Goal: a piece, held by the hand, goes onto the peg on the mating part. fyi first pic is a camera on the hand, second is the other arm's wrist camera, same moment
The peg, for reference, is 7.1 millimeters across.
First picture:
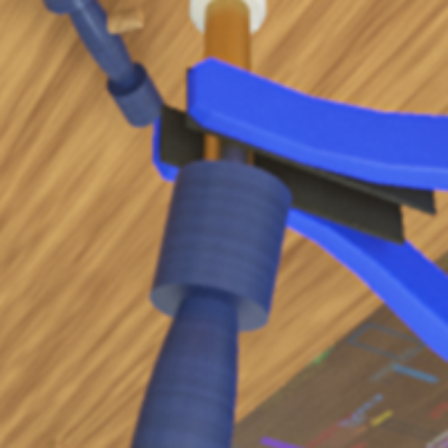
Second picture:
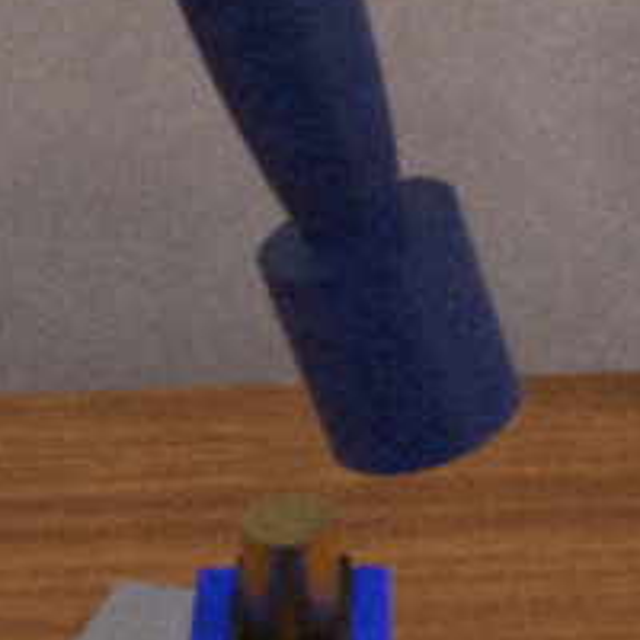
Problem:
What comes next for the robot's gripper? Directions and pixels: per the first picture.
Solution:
Swing the piece's tail end 10.4° right and 15.1° toward the camera, pivoting on its leading end. Shift the piece 0.9 mm left and 11.4 mm away from the camera. Then push it straight on.
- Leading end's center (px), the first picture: (233, 187)
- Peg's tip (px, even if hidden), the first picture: (226, 211)
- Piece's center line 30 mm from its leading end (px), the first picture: (188, 410)
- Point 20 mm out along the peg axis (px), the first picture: (226, 332)
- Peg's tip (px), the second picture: (287, 518)
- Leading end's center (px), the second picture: (427, 421)
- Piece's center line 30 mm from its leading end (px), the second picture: (292, 55)
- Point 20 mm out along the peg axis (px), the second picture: (279, 278)
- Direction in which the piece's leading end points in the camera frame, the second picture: [0.30, 0.84, 0.44]
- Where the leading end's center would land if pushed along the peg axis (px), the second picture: (426, 484)
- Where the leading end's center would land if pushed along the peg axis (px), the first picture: (233, 154)

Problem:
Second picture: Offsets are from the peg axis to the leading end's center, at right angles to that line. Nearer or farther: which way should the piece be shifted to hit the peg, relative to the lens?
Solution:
Nearer

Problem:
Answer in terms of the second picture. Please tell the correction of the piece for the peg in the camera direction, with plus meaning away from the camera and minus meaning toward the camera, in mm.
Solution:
-4.5 mm

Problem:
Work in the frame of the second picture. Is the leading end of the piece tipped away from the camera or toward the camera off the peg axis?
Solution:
Toward

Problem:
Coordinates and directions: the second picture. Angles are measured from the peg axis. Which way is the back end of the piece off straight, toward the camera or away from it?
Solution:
Away from the camera, by 2.6°.
